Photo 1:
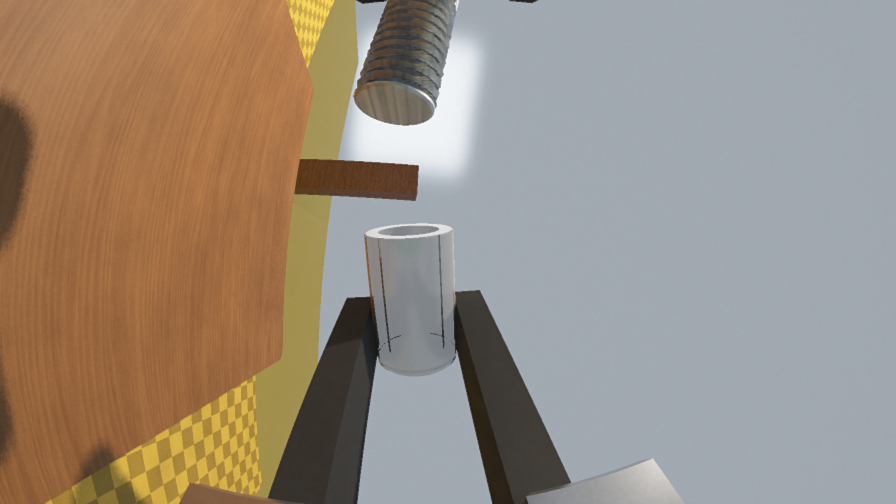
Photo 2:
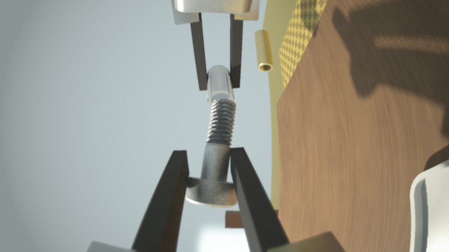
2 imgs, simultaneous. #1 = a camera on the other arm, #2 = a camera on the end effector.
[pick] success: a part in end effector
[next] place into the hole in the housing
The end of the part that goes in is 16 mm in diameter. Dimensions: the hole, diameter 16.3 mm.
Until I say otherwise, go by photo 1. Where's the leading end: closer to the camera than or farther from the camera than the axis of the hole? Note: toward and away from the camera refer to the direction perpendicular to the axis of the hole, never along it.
closer
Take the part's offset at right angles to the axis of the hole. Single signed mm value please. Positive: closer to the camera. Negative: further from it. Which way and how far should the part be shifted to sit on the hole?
-24.0
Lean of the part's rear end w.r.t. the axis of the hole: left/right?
right
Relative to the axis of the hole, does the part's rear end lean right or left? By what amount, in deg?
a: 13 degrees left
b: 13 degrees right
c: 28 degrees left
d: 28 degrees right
b
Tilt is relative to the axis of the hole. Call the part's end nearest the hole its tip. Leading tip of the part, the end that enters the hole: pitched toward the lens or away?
Toward the lens
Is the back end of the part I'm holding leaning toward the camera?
No.
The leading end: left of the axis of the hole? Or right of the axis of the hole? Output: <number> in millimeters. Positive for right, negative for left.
-2.2
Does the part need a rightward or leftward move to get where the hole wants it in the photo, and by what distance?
Rightward, 2.2 mm
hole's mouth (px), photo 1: x=408, y=230
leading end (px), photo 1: x=393, y=107
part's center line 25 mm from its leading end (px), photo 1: x=419, y=16
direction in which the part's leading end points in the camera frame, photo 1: [-0.15, 0.98, -0.10]
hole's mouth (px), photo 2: x=220, y=99
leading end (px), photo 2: x=224, y=103
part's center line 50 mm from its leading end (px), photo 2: x=213, y=182
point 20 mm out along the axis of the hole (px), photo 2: x=222, y=118
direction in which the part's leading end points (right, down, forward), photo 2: [0.13, -0.95, 0.30]
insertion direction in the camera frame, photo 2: [-0.08, -0.81, 0.58]
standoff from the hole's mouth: 27.1 mm
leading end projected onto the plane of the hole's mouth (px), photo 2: x=221, y=78
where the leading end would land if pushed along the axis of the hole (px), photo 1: x=400, y=250
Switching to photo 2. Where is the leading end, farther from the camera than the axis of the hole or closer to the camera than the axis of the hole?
closer
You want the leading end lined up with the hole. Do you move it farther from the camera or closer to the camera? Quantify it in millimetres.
farther, 24.0 mm
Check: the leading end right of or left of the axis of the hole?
right
